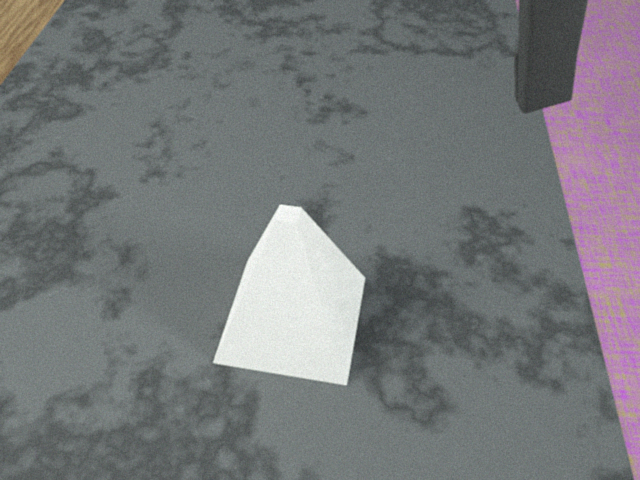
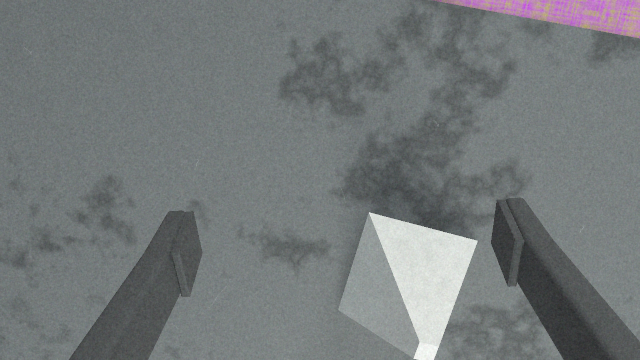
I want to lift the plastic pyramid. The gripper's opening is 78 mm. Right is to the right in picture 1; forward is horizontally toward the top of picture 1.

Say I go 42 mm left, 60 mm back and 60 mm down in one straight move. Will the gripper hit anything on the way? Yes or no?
No
